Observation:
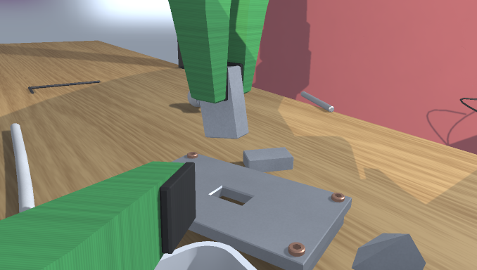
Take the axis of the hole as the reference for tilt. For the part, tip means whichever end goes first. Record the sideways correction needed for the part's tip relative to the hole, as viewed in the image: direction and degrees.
Left, 8°
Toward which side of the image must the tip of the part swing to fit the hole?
Left
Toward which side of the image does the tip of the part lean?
Right
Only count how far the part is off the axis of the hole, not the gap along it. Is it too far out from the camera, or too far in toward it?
Too far in toward the camera, 6.5 mm.
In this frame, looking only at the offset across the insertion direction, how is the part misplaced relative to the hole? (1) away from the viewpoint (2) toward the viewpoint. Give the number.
2
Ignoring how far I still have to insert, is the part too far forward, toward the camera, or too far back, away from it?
It's too far forward.
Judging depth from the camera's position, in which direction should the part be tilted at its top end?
Toward the camera's position
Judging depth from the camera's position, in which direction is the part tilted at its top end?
Away from the camera's position
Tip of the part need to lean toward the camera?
No
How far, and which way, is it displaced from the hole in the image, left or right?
2.1 mm left
